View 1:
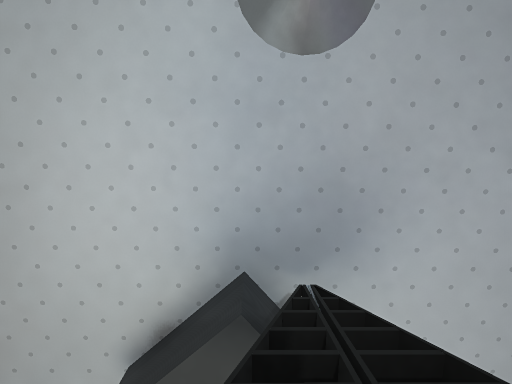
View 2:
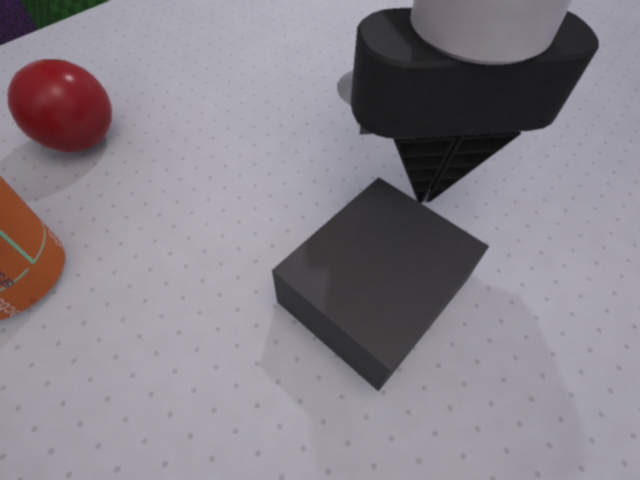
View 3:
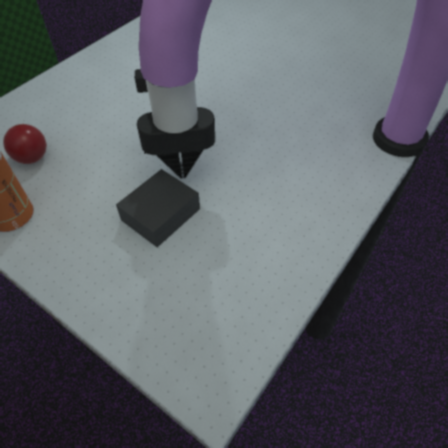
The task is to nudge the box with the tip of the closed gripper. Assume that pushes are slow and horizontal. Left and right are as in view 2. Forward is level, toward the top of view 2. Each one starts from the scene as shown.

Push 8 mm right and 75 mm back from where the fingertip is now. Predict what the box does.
It slides, and turns clockwise by about 35° (seen from above).

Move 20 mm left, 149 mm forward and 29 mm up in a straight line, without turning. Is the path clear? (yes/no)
yes

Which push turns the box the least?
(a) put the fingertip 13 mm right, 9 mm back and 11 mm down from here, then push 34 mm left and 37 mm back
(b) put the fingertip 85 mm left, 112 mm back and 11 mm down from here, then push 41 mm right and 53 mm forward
(a)
